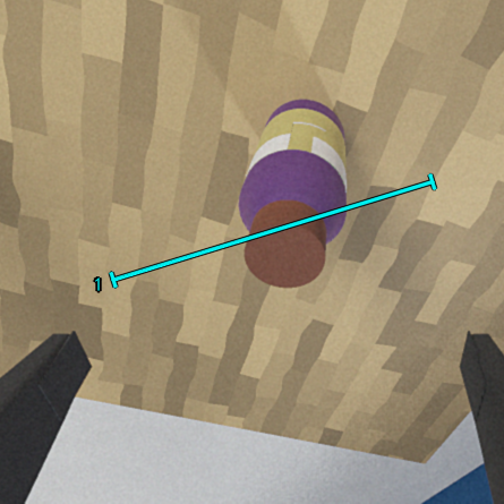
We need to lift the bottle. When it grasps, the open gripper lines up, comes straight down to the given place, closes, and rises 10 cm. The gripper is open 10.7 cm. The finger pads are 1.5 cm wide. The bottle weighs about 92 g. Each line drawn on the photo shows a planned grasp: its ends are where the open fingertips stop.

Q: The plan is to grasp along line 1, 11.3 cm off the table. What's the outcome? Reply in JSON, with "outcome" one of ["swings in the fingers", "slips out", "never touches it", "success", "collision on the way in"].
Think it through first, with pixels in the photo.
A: Open fingertips: (113, 279) and (432, 181)
Way in: clear.
Between the pads: nothing. They close 0.9 cm short of it.
Answer: {"outcome": "never touches it"}
